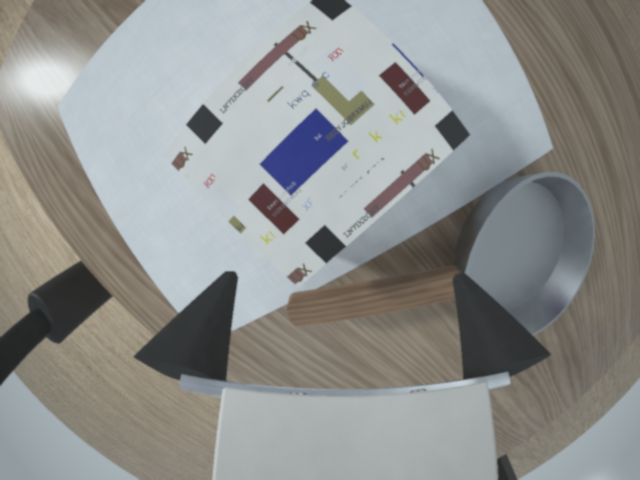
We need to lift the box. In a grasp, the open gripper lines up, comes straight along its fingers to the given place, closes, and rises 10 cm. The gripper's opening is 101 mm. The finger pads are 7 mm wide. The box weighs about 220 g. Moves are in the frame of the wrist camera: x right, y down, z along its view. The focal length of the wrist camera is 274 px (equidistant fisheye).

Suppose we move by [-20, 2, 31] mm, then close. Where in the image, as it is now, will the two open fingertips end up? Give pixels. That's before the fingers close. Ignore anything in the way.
[221, 270] and [397, 274]

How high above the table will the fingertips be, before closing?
64 mm

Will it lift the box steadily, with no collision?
No.

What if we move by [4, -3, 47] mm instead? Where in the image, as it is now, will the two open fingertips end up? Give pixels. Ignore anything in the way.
[265, 260] and [425, 262]

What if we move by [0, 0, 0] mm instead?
[237, 274] and [454, 276]
